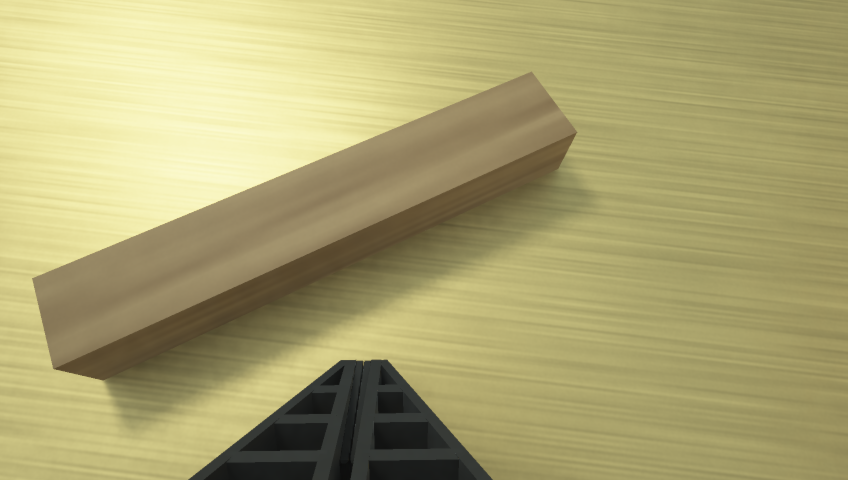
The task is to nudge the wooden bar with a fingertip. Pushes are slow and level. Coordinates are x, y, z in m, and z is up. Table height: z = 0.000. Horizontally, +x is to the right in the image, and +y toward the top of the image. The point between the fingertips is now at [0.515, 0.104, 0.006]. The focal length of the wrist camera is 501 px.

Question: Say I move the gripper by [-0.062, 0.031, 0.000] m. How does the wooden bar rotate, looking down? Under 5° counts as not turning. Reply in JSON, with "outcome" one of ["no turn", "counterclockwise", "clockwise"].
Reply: {"outcome": "clockwise"}

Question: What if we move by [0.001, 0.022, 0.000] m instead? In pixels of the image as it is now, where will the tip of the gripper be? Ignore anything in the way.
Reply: [374, 280]

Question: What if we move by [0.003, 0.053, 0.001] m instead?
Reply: [383, 159]
